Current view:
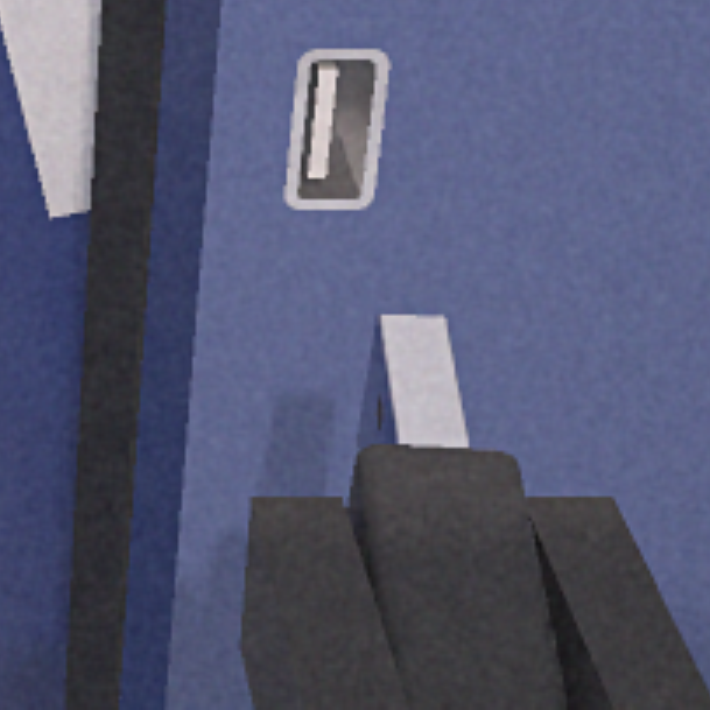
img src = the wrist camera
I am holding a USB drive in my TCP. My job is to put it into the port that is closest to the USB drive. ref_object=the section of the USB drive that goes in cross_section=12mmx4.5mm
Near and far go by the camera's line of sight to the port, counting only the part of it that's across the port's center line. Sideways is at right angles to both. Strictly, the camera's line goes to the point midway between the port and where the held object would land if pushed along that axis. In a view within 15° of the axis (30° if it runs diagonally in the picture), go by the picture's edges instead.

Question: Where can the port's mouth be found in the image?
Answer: (336, 130)
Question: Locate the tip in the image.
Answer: (400, 378)
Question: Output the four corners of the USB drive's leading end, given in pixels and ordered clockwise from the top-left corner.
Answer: (376, 310), (447, 314), (423, 443), (355, 439)
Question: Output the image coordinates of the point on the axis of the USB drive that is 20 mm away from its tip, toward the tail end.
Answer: (439, 629)
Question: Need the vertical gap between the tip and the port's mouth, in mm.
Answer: 24.4 mm
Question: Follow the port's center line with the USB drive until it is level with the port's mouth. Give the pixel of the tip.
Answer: (332, 170)
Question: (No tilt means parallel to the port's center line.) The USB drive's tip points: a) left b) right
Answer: b
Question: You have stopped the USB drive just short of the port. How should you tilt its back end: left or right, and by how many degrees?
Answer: Right, 6.9°
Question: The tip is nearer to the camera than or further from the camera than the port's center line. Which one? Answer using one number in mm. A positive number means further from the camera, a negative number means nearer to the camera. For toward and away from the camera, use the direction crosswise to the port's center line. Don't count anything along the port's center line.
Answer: 3.3
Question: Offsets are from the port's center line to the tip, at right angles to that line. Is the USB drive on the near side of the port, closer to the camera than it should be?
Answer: No
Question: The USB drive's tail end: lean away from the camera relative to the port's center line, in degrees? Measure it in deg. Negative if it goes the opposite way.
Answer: 5.0
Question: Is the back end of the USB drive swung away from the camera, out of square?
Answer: Yes
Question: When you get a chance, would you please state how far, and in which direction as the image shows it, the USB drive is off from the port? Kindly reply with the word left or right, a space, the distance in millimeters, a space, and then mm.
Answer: left 1.2 mm
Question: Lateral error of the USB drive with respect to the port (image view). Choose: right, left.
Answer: Left
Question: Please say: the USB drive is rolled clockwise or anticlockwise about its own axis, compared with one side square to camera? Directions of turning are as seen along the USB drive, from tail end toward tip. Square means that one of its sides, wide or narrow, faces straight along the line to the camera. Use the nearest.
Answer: clockwise
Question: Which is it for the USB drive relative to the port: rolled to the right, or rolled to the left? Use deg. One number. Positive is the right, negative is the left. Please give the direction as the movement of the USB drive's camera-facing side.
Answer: 0.0
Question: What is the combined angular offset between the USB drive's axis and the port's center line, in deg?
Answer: 8.5 deg
